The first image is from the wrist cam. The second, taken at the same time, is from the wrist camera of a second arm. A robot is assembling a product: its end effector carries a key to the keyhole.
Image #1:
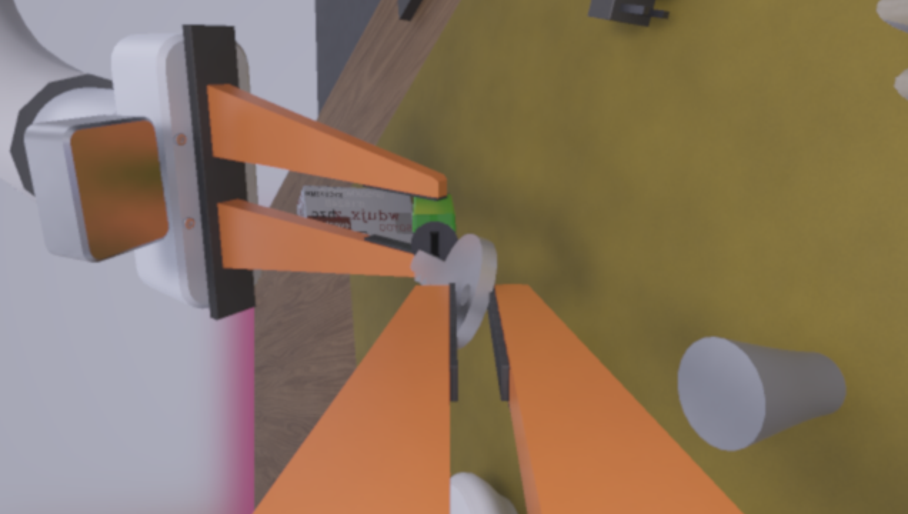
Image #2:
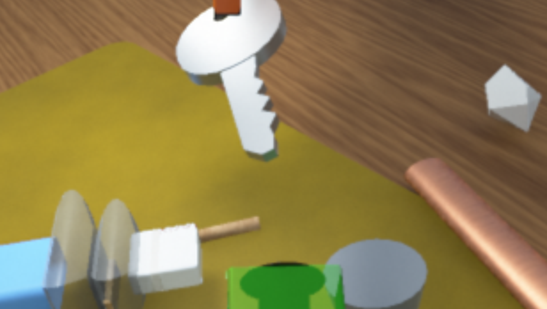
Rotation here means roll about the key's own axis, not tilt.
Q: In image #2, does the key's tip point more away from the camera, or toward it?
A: Toward
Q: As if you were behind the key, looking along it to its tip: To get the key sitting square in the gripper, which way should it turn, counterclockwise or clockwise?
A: Counterclockwise
